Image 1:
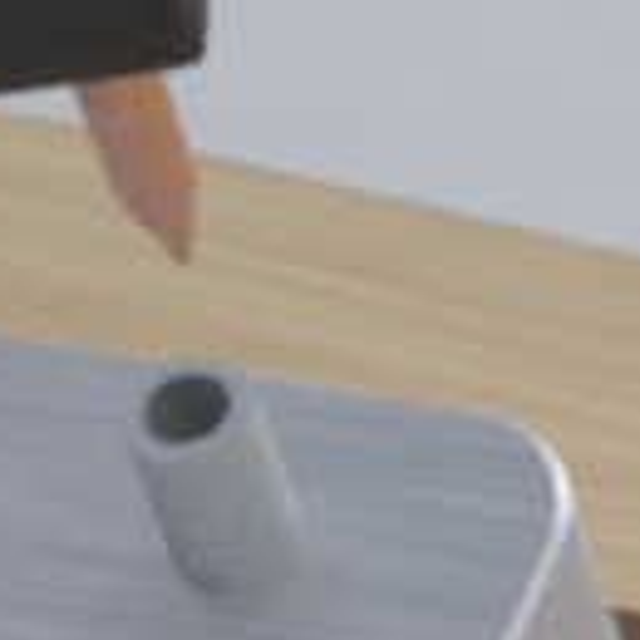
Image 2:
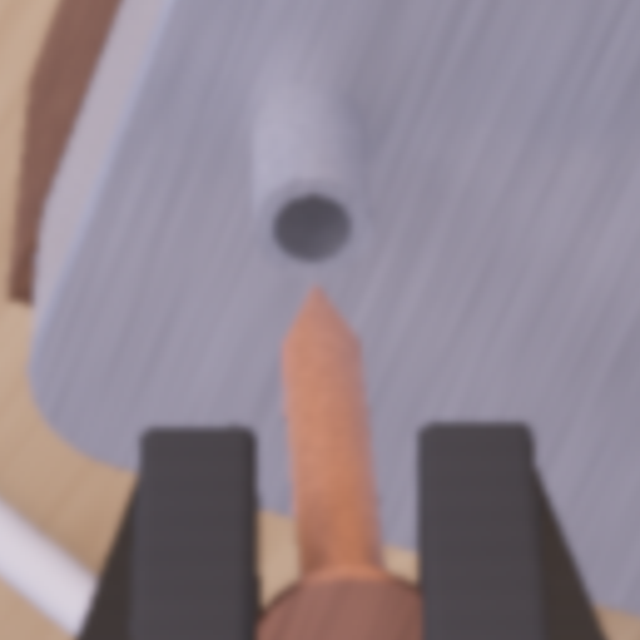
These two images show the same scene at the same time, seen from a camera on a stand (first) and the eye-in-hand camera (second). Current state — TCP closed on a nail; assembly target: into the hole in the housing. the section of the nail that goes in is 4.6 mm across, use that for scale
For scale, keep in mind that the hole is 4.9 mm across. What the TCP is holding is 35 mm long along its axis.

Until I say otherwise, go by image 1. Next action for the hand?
Swing the nail's rear end 2° farther from the camera, pivoting on its leading end. Shift the nail 2.8 mm left and 1.0 mm farther from the camera. Then guide it straight in.
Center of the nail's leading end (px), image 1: (184, 261)
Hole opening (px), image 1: (185, 408)
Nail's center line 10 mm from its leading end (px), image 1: (138, 137)
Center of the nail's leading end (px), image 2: (315, 290)
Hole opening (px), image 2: (312, 228)
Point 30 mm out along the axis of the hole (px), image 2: (319, 518)
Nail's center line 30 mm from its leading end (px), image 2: (344, 594)
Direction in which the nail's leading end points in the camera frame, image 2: [-0.06, -0.56, 0.83]
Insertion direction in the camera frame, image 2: [-0.02, -0.58, 0.81]
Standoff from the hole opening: 11.6 mm
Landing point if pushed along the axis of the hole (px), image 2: (313, 187)
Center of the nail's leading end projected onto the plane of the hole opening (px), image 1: (239, 402)
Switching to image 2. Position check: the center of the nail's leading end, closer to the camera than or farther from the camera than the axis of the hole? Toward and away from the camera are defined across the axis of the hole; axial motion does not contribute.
Closer
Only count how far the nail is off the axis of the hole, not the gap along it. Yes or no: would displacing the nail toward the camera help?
No
